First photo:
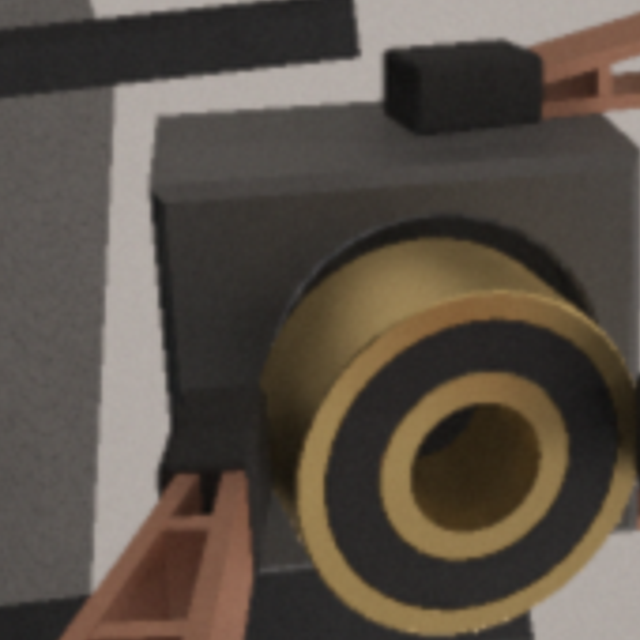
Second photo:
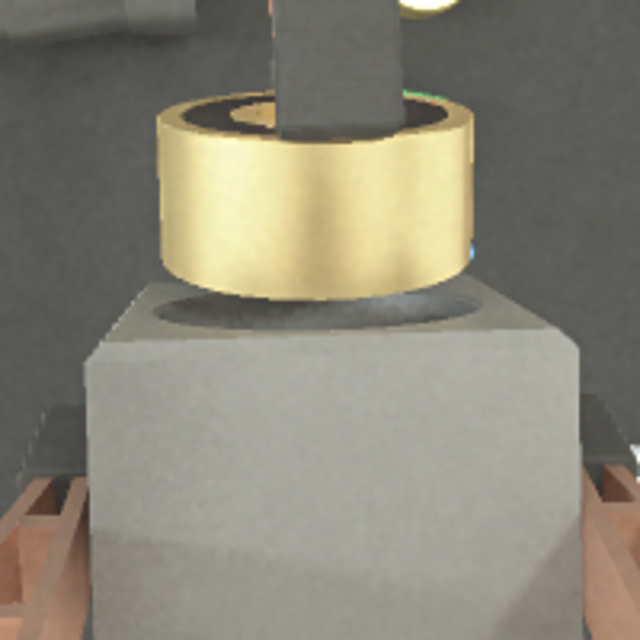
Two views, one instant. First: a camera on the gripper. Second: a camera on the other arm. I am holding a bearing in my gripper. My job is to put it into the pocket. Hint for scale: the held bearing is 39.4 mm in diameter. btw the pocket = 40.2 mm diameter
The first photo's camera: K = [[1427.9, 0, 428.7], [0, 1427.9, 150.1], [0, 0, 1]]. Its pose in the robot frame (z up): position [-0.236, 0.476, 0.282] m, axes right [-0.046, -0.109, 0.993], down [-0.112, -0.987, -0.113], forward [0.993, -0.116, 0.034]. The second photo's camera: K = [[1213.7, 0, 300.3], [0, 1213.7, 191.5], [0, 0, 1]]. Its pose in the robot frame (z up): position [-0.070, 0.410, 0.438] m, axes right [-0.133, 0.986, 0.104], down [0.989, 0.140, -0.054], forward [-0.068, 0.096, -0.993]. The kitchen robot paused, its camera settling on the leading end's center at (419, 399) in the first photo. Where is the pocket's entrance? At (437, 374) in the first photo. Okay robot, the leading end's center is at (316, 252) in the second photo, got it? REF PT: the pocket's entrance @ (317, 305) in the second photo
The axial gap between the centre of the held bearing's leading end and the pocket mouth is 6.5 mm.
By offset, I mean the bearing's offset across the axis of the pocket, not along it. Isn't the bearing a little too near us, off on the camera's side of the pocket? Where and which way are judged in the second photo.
No
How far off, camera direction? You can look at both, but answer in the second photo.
3.2 mm too far from the camera.
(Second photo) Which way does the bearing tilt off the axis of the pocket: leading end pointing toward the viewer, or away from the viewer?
away
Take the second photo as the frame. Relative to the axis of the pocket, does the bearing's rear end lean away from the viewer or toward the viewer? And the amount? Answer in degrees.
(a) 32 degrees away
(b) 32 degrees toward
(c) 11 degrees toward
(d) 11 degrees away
c
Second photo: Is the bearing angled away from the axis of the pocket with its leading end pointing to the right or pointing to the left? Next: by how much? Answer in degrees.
left, 1 degree
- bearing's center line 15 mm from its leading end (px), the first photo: (465, 454)
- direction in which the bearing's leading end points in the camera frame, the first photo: [-0.34, -0.24, 0.91]
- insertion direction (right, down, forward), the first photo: [-0.15, -0.27, 0.95]
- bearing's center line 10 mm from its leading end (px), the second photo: (315, 176)
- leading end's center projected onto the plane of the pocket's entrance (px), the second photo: (317, 302)
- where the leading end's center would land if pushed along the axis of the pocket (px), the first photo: (412, 376)
